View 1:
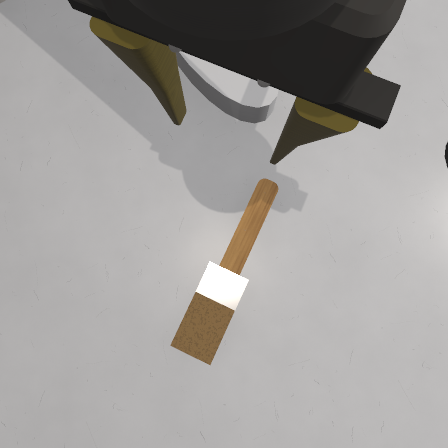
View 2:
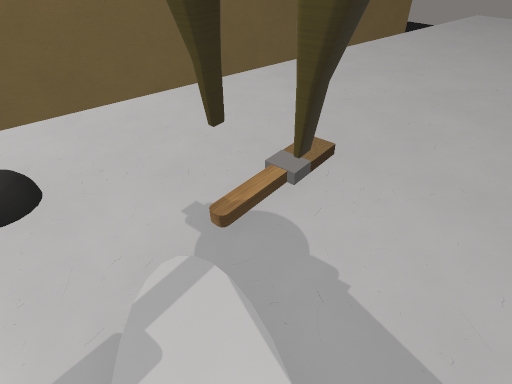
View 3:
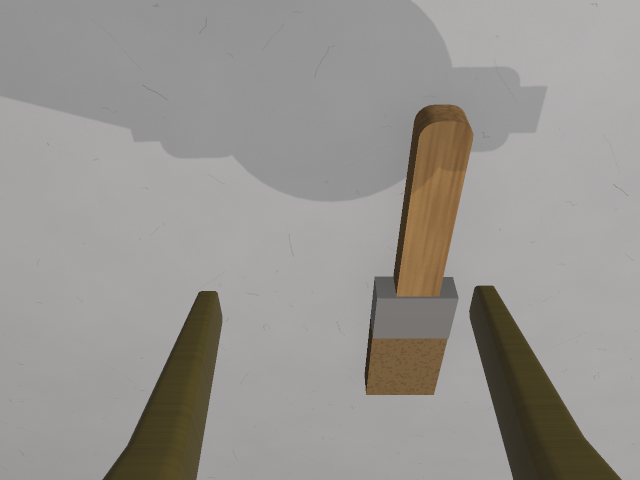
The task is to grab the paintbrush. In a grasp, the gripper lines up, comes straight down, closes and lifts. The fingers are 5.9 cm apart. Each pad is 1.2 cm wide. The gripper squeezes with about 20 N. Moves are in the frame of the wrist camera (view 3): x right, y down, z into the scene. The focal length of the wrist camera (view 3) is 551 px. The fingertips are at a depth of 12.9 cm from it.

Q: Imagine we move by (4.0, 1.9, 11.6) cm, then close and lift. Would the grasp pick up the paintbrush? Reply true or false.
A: true

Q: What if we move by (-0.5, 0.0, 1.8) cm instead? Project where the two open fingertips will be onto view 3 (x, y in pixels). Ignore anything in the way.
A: (213, 296) and (433, 292)

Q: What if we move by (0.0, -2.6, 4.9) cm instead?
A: (247, 205) and (429, 201)

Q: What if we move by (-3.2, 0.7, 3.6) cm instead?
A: (136, 313) and (333, 310)
